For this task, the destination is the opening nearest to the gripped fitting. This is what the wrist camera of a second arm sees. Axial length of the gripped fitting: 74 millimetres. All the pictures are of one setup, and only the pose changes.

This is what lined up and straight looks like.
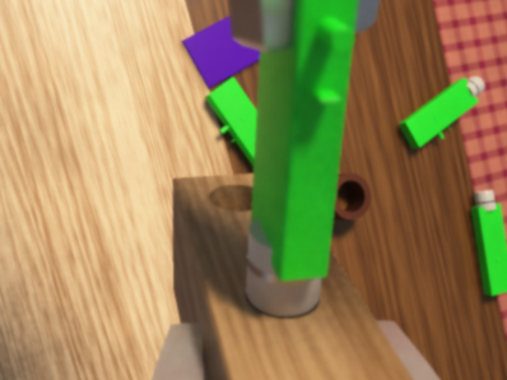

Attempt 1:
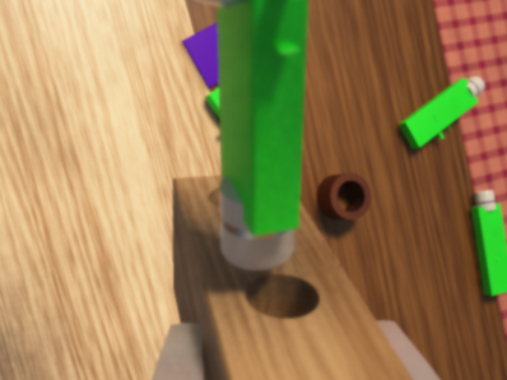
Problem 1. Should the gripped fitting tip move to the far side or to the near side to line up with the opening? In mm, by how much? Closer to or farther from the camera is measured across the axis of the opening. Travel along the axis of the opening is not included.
4.1 mm to the near side

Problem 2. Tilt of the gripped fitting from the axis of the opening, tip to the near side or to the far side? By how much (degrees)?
4 degrees to the far side

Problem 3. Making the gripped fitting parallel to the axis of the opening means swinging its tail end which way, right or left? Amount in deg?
2 degrees right
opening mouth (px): [282, 295]
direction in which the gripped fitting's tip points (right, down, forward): [0.01, 0.88, 0.48]

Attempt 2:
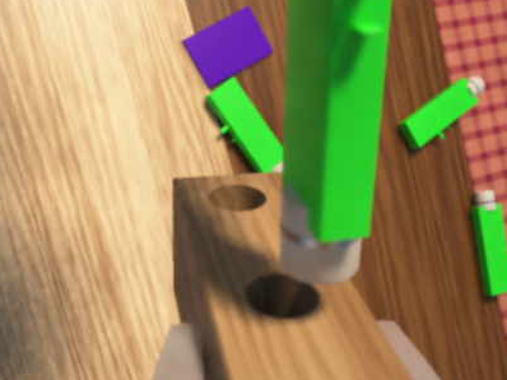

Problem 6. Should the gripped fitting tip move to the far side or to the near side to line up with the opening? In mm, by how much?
4.0 mm to the far side

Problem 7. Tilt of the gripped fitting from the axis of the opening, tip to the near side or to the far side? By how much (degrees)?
1 degree to the near side

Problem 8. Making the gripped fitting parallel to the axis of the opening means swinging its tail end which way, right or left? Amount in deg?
2 degrees right
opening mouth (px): [282, 295]
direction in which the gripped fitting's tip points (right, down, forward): [0.00, 0.92, 0.40]
